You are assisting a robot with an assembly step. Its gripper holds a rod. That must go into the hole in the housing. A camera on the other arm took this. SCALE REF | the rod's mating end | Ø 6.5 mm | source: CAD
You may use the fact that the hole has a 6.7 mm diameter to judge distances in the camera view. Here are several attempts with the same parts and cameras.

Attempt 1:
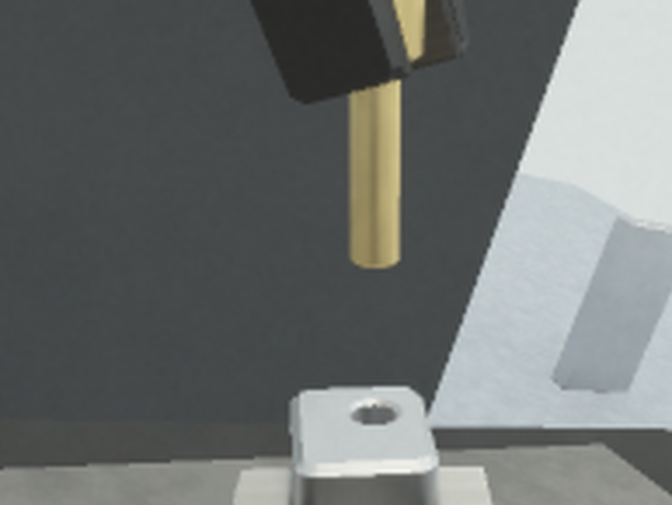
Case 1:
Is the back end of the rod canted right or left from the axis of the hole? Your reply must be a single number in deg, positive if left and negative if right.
0
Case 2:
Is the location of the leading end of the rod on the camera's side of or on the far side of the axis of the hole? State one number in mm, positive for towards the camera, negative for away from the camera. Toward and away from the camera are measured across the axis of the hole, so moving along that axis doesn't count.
0.0
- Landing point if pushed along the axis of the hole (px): (374, 411)
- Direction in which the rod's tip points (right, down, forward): [-0.02, 0.89, 0.46]

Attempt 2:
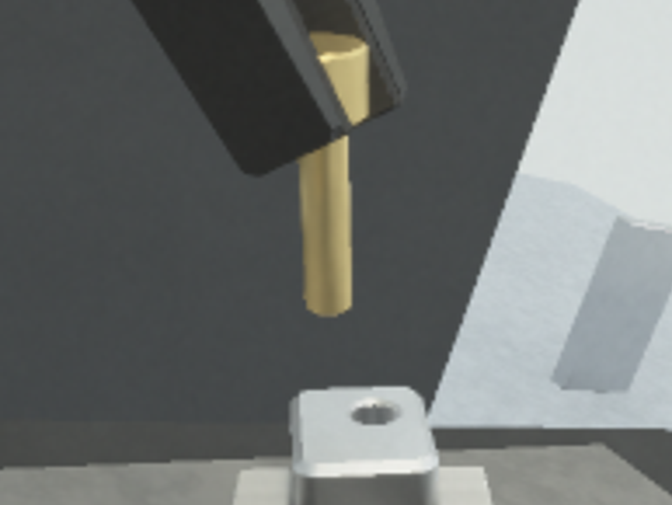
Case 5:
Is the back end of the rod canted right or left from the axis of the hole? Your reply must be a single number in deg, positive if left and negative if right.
1
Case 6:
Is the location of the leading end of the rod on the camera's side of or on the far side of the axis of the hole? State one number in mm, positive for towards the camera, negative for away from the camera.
-3.0
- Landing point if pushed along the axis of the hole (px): (330, 402)
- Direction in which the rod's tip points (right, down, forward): [-0.01, 0.86, 0.51]

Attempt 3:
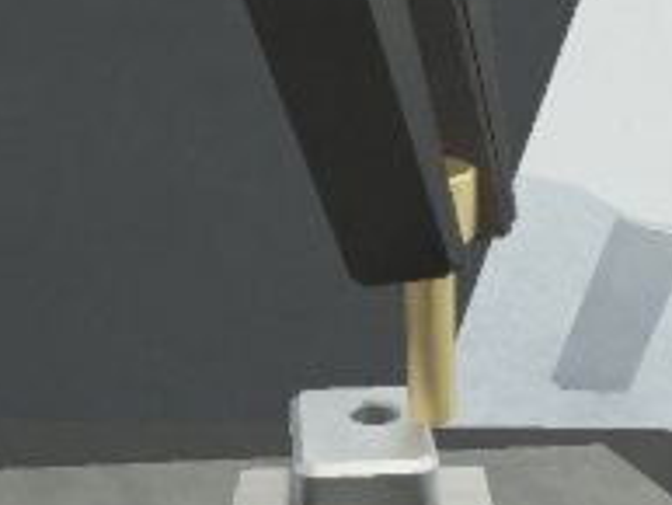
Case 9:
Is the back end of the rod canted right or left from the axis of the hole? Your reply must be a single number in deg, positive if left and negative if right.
2
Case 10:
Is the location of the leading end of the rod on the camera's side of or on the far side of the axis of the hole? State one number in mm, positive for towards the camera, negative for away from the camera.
2.5
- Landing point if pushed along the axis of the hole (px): (431, 420)
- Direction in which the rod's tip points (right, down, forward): [0.02, 0.89, 0.45]

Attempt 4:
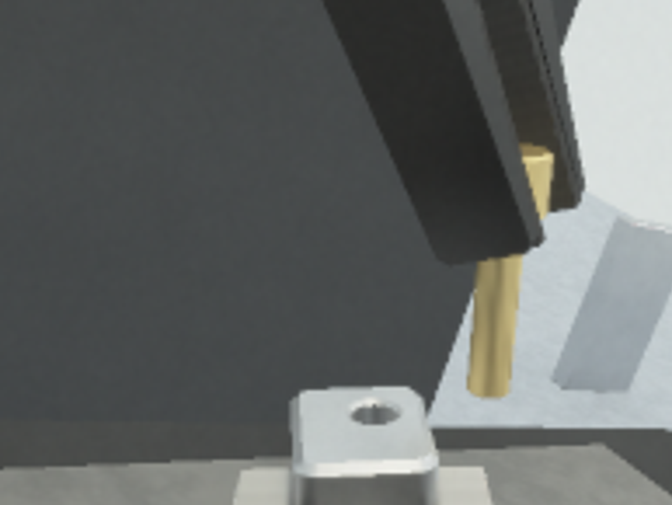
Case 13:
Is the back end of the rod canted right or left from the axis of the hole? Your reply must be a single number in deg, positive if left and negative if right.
-2
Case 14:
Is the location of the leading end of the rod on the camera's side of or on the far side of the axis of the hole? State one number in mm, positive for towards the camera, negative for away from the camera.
-6.6
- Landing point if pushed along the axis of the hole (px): (487, 394)
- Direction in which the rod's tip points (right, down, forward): [-0.06, 0.92, 0.38]

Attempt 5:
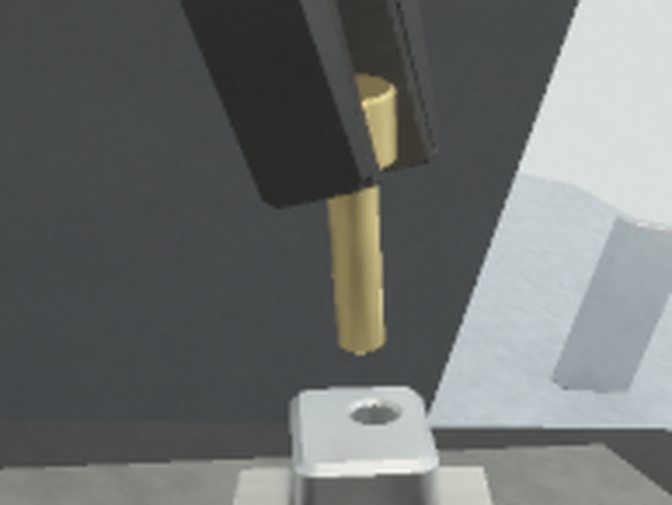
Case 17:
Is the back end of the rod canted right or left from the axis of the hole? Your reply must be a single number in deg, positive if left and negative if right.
3
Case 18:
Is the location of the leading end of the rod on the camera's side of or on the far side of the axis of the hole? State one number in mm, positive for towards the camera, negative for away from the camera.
-0.3
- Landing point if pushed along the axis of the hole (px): (361, 410)
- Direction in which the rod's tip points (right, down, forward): [0.02, 0.84, 0.54]

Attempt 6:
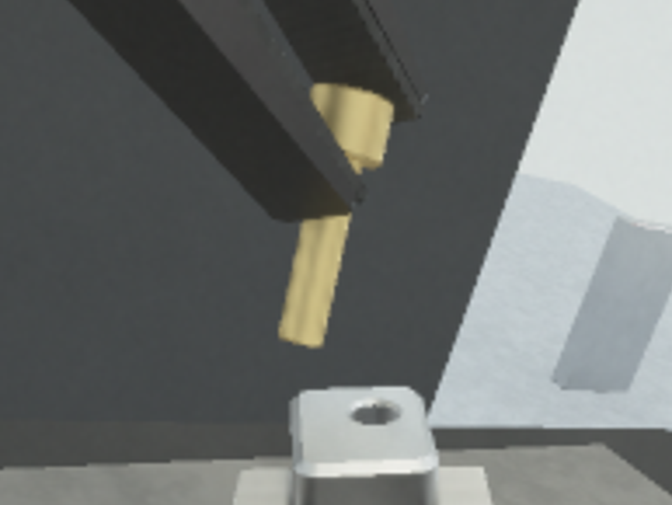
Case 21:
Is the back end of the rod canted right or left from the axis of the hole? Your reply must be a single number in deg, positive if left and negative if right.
-13
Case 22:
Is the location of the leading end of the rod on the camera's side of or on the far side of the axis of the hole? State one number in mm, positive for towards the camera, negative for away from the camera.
-4.9
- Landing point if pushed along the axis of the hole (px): (301, 397)
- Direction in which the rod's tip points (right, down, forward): [-0.22, 0.97, 0.06]

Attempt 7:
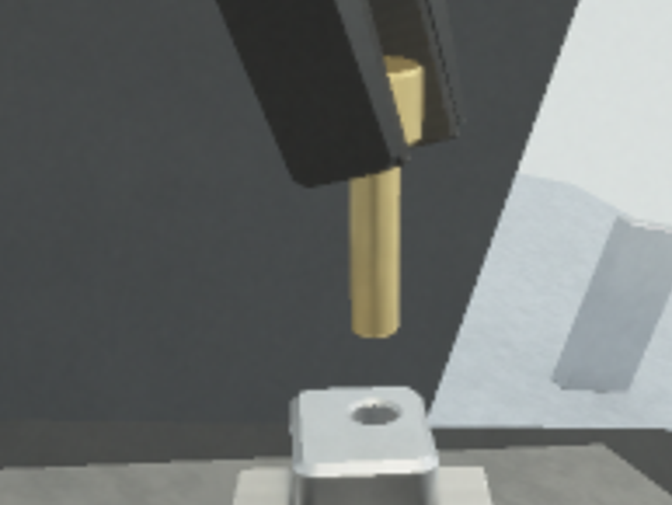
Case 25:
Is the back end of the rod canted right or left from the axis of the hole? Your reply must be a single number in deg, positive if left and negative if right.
0
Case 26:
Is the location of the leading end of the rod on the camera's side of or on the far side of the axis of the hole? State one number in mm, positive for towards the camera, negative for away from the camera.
0.0
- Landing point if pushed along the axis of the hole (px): (374, 411)
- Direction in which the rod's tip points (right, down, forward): [-0.02, 0.89, 0.46]
